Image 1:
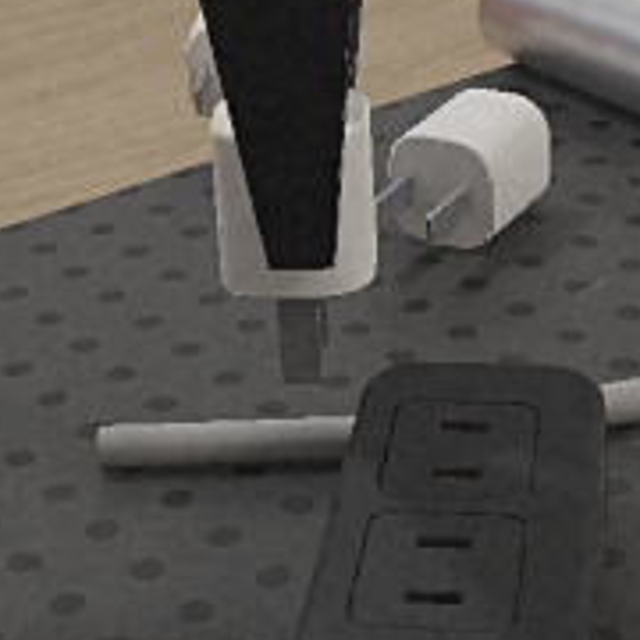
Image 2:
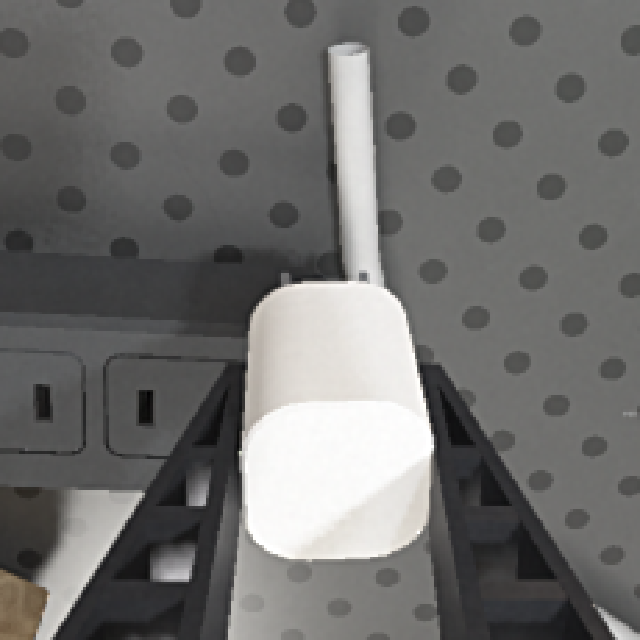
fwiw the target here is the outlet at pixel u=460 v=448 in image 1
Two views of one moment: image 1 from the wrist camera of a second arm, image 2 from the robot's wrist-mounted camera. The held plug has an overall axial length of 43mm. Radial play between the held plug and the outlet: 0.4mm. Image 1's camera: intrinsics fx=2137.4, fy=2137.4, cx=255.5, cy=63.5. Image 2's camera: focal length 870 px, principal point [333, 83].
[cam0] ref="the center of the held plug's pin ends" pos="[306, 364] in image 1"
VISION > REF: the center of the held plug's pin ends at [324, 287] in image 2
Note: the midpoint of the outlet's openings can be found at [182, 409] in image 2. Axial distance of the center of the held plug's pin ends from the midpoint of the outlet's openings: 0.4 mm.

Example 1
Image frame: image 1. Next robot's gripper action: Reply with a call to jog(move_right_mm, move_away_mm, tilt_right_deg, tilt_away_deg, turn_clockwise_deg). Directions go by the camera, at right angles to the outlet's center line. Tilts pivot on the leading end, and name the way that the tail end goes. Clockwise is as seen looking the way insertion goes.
jog(22.5, -26.7, 0, -2, 4)
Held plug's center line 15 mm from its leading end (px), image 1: [300, 277]
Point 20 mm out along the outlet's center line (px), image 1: [455, 326]
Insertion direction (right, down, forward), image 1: [0.07, 0.93, 0.35]
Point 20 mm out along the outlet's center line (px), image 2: [164, 499]
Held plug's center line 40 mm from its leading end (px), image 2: [337, 469]
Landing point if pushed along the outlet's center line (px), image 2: [324, 286]
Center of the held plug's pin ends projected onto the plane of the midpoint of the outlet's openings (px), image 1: [307, 366]
